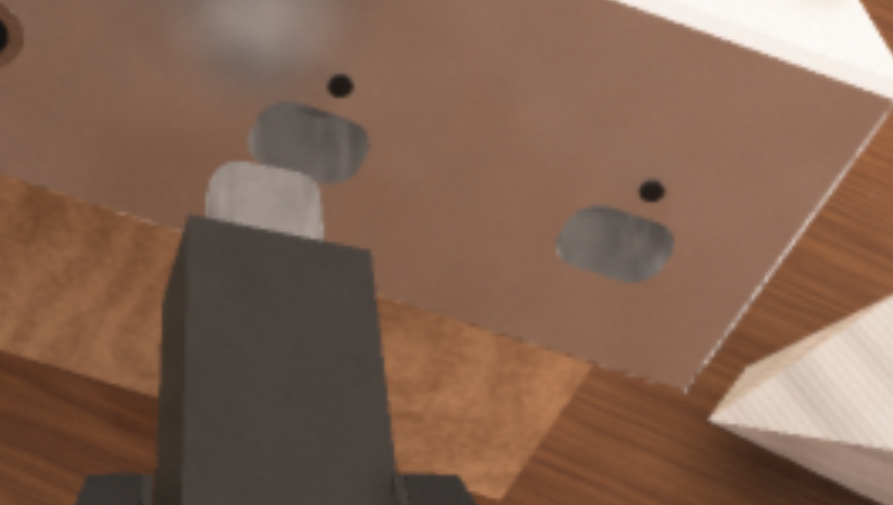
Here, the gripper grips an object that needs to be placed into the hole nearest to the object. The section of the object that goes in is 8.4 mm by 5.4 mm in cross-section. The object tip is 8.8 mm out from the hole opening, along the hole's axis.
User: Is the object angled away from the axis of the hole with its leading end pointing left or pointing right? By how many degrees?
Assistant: 0 deg

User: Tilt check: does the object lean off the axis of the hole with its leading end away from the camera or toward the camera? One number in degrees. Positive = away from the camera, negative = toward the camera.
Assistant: 0

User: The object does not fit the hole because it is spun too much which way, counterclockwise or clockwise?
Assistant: counterclockwise

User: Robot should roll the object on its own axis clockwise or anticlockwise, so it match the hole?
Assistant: clockwise

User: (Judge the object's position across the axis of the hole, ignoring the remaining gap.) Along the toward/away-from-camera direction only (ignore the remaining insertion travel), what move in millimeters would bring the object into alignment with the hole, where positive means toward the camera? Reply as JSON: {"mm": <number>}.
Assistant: {"mm": -2.0}

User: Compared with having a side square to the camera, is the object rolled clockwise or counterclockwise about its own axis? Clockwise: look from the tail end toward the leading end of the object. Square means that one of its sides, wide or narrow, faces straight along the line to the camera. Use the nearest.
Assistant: clockwise

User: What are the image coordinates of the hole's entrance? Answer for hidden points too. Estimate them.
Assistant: [308, 143]

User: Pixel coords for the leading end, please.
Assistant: [262, 193]

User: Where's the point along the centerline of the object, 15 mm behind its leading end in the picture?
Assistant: [267, 329]

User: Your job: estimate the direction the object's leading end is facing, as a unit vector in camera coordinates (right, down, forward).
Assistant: [0.02, -0.51, 0.86]

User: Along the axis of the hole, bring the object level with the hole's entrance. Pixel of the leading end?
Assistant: [259, 125]

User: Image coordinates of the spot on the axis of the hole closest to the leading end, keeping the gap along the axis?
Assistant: [314, 212]
